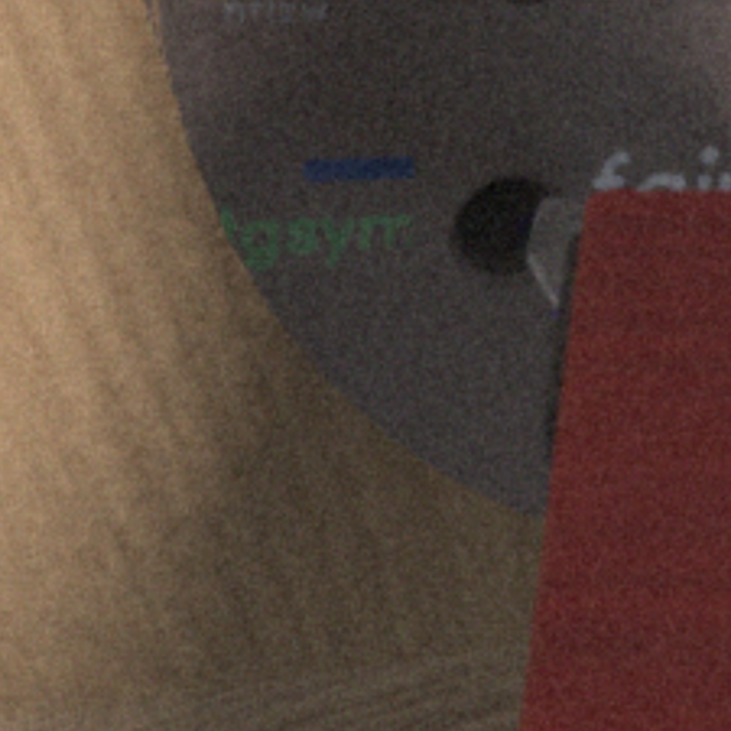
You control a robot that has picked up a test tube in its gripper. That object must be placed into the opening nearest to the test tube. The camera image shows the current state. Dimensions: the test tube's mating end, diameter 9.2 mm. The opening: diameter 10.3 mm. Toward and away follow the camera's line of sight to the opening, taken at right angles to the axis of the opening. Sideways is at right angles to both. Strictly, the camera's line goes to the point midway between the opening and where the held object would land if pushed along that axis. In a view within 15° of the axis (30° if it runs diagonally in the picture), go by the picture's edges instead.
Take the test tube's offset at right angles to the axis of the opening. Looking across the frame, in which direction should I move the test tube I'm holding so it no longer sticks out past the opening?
To the left.
